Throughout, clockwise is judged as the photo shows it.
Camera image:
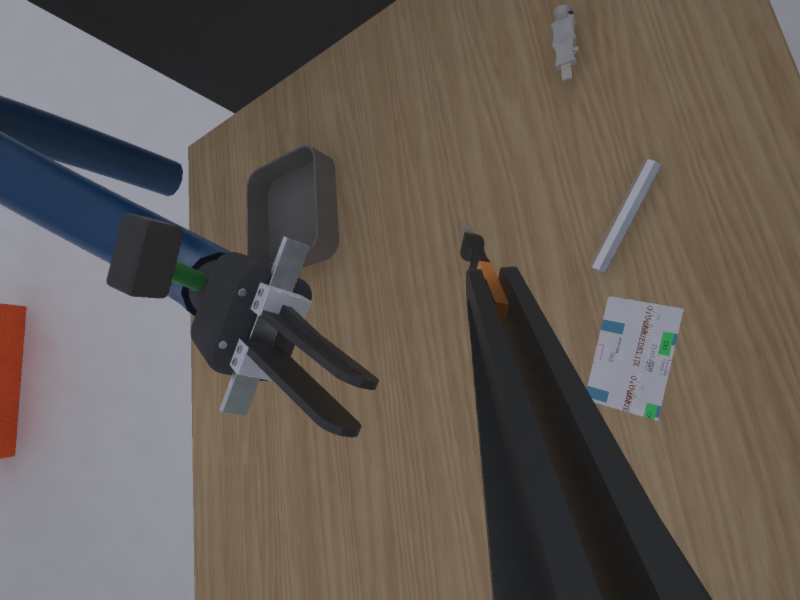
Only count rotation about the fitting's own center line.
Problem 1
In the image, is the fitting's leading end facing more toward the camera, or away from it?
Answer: Away
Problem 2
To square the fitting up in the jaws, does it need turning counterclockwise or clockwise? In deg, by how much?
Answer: 15° counterclockwise
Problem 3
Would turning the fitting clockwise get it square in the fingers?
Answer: No
